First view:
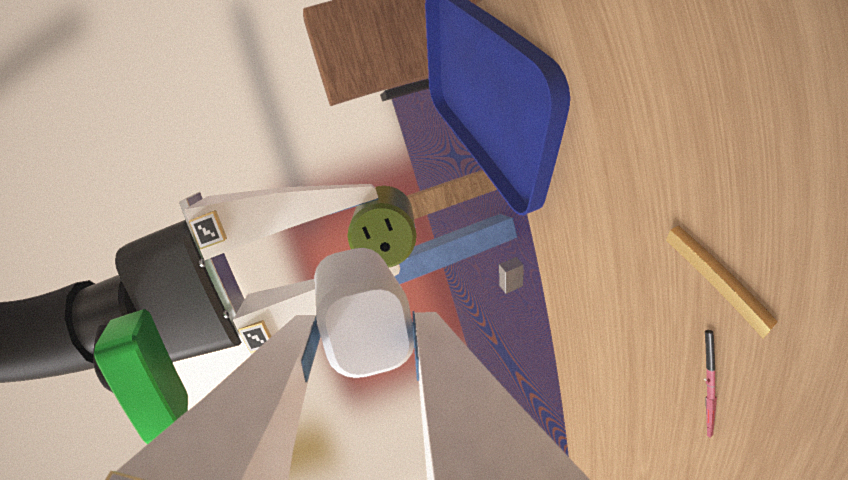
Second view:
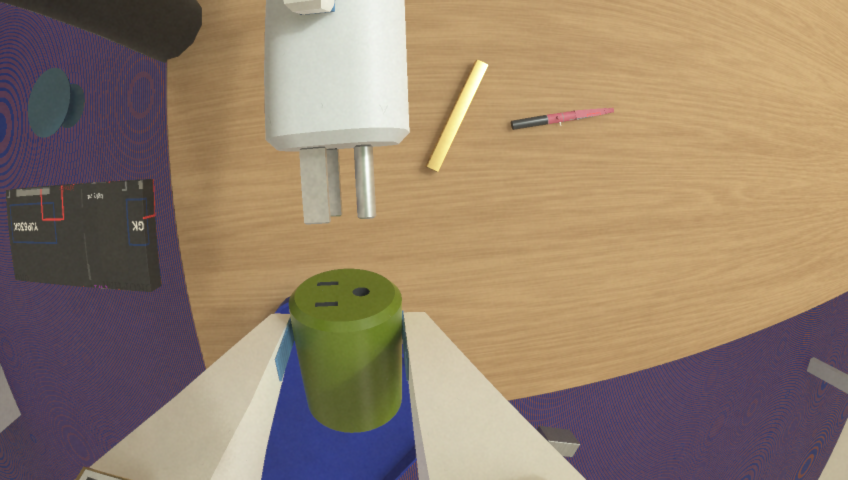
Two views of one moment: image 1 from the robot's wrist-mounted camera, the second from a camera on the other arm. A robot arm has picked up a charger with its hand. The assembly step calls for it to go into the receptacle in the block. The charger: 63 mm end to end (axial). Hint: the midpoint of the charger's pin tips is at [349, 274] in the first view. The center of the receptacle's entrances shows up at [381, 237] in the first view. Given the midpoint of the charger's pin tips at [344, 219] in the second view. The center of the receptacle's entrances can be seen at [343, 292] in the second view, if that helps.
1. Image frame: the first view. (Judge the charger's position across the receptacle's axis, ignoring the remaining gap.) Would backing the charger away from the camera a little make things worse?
Yes
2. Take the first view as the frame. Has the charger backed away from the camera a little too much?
Yes
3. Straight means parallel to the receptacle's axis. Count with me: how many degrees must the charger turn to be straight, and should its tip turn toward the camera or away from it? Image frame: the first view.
9 degrees, toward the camera.
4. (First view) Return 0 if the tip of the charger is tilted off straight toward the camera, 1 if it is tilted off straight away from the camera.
1
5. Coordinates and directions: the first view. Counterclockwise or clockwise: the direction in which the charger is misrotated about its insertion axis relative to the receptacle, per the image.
clockwise
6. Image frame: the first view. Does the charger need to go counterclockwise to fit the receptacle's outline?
Yes
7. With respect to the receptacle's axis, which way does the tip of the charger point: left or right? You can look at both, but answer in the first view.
Left
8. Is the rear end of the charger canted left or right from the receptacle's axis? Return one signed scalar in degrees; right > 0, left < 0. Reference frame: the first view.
10
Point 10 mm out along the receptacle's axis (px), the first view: [380, 243]
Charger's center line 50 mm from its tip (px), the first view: [363, 317]
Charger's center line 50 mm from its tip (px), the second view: [336, 25]
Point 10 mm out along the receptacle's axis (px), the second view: [341, 265]
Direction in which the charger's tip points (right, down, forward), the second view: [0.04, 0.98, 0.19]
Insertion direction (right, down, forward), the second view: [-0.03, 0.91, 0.40]
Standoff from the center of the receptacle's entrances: 31 mm
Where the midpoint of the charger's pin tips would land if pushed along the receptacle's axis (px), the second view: [350, 320]
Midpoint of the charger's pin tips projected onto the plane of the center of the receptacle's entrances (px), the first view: [355, 250]
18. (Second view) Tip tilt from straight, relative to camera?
13° toward the camera.
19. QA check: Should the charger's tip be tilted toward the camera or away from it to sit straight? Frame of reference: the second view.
The tip should be tilted 13° away from the camera.
